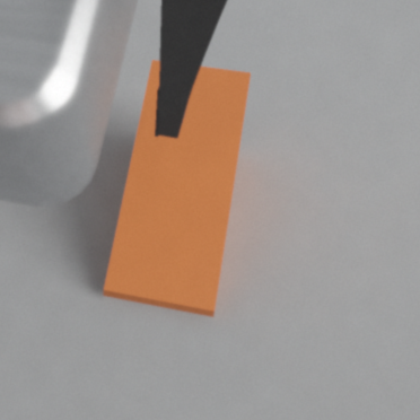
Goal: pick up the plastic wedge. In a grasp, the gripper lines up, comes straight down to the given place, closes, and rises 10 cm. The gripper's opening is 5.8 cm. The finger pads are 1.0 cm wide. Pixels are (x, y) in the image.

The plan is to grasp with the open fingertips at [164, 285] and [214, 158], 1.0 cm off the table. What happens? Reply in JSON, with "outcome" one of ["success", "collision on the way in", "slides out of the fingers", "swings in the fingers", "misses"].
{"outcome": "collision on the way in"}
